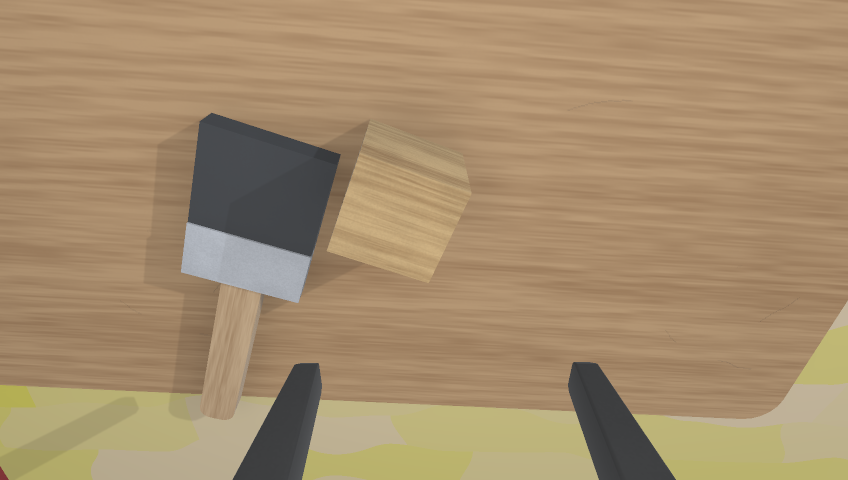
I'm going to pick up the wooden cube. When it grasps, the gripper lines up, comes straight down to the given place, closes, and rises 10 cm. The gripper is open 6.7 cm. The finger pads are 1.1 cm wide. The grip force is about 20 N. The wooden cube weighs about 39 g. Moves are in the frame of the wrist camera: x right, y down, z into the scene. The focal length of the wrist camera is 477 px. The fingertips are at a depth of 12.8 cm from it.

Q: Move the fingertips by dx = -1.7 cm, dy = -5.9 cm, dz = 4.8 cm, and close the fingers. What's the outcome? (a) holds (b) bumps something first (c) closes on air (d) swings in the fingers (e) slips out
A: a
